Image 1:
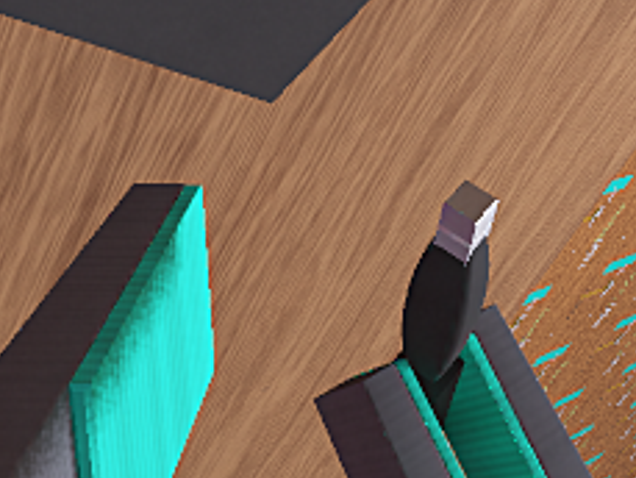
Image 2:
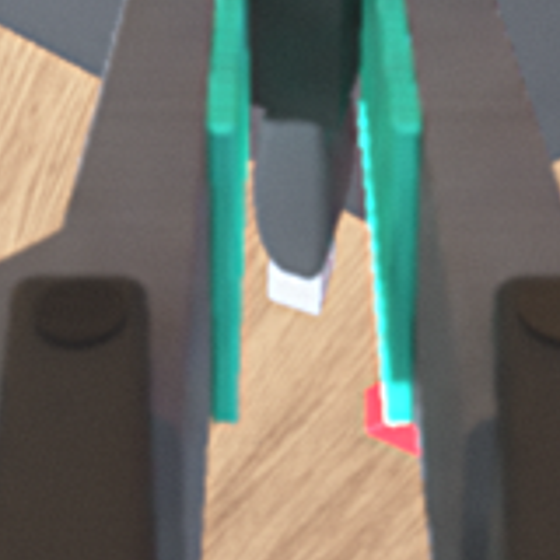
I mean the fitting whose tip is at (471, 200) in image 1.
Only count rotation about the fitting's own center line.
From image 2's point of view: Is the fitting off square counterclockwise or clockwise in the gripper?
clockwise
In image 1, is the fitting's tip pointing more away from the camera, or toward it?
toward
